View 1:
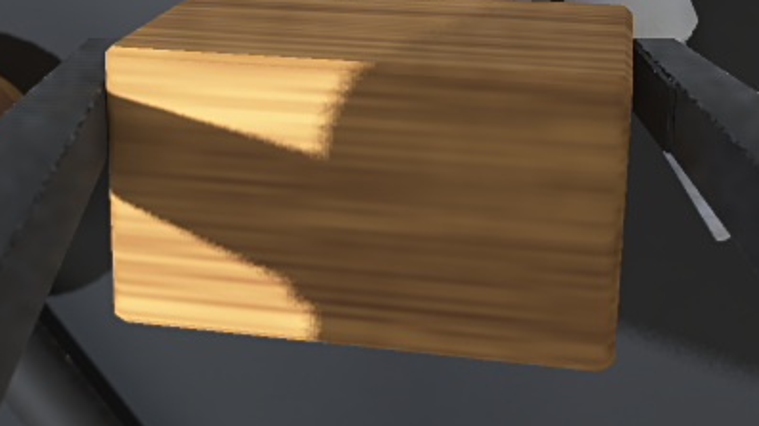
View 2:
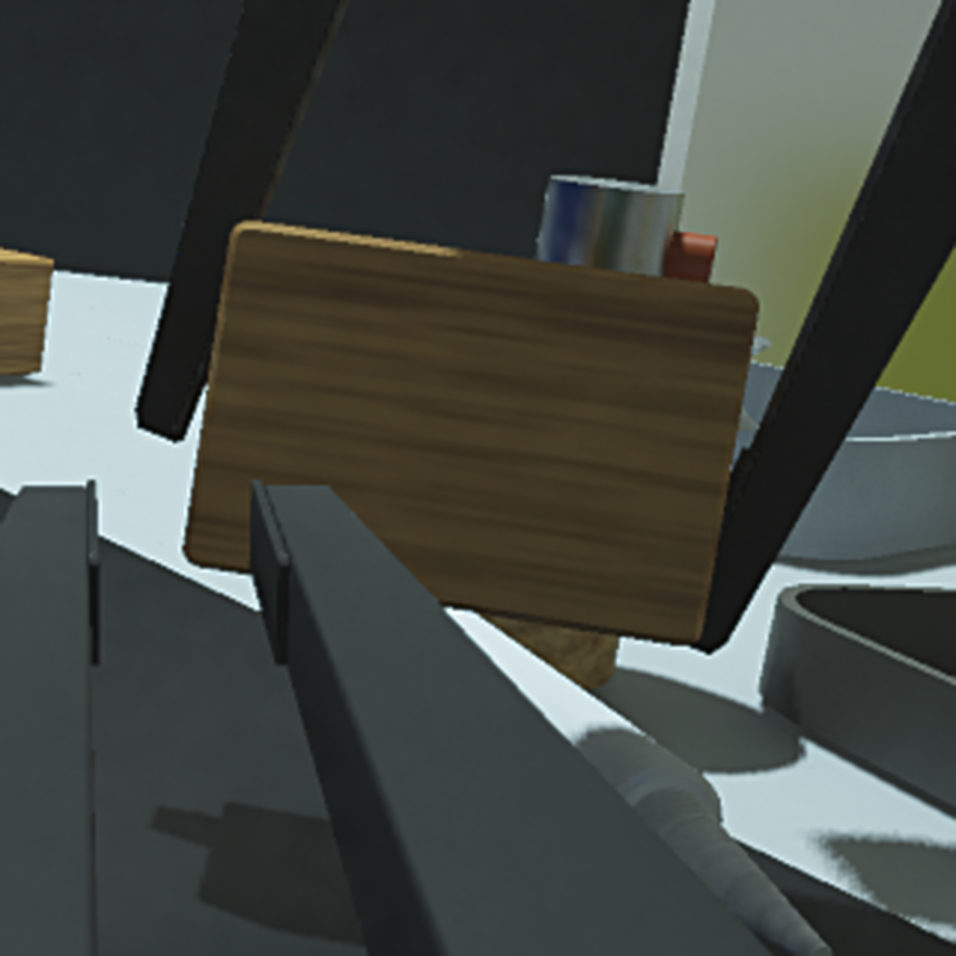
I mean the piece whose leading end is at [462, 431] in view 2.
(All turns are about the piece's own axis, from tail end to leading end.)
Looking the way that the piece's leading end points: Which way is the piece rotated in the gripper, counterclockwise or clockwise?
Clockwise

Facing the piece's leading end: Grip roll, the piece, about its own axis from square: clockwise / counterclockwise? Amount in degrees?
Counterclockwise, 13 deg

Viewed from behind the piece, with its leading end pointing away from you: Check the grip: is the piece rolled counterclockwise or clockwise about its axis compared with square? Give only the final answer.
Clockwise

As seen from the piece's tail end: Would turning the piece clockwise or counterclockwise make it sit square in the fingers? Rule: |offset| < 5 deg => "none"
Counterclockwise
